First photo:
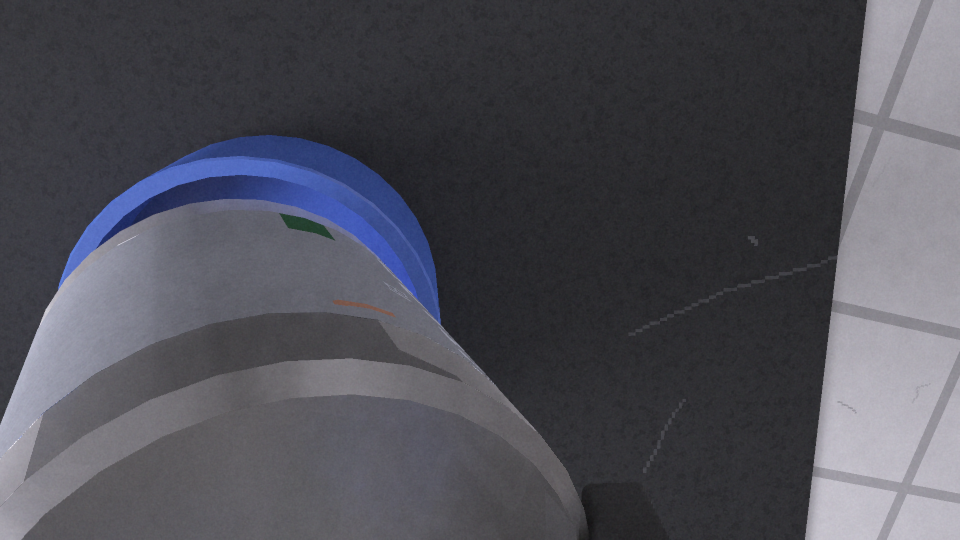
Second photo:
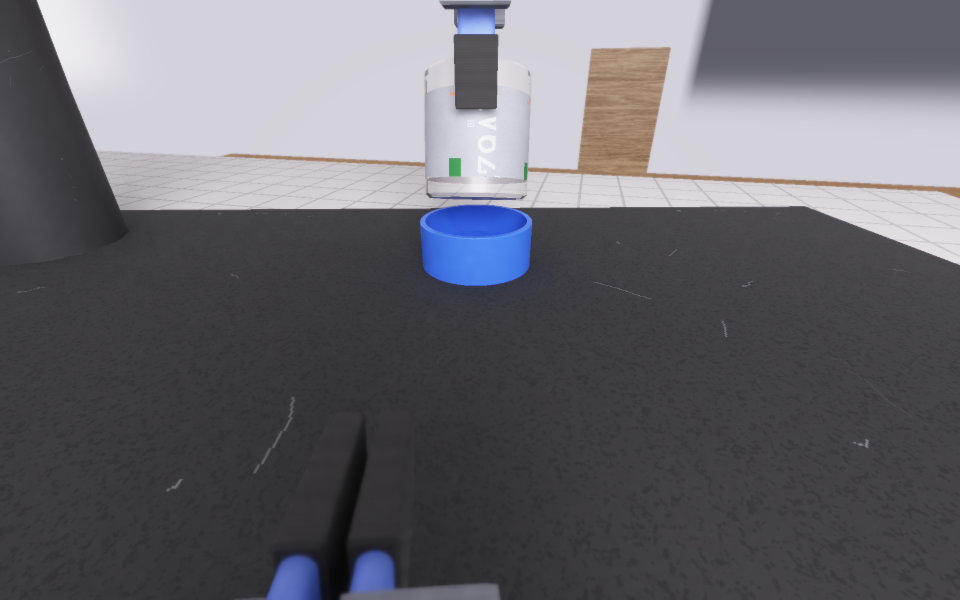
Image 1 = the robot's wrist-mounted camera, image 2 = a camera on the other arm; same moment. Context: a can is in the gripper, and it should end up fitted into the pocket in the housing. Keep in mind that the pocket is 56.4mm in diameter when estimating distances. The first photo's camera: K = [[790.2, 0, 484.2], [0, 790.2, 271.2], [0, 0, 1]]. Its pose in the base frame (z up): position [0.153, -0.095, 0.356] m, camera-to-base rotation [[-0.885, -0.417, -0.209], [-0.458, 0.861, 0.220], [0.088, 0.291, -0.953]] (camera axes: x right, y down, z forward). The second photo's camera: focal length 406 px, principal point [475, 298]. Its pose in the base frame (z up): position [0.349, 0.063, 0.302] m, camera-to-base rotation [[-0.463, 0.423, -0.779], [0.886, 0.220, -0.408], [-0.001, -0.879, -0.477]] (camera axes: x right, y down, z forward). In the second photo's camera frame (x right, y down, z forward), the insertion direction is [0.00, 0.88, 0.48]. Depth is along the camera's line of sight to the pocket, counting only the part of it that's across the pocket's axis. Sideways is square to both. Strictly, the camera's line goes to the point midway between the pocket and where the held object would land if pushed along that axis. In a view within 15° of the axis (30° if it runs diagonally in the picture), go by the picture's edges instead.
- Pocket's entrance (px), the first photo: [252, 345]
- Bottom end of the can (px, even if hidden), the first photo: [238, 375]
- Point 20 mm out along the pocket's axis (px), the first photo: [225, 400]
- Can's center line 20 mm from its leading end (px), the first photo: [252, 438]
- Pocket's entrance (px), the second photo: [476, 219]
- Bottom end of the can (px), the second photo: [476, 198]
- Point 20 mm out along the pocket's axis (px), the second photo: [476, 182]
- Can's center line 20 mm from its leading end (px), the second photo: [476, 159]
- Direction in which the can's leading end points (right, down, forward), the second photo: [-0.02, 0.98, 0.21]
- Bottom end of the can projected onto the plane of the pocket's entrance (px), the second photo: [476, 219]
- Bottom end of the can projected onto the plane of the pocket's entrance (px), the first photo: [252, 345]
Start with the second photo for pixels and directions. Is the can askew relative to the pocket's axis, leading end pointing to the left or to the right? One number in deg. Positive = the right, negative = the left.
-1
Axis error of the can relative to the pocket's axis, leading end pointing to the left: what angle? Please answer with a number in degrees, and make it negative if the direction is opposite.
1
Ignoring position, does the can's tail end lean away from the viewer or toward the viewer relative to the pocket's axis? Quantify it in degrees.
16 degrees away
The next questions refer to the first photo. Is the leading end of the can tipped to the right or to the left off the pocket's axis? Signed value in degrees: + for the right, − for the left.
-15
